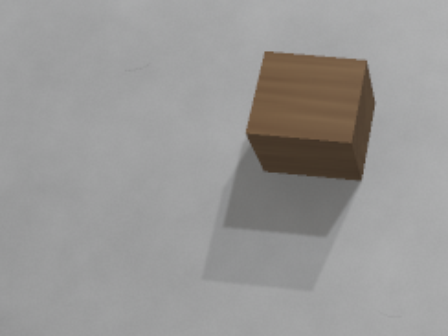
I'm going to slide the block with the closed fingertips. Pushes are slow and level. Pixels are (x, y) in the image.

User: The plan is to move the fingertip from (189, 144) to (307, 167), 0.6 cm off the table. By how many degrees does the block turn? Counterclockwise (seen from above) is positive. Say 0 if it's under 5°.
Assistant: 46
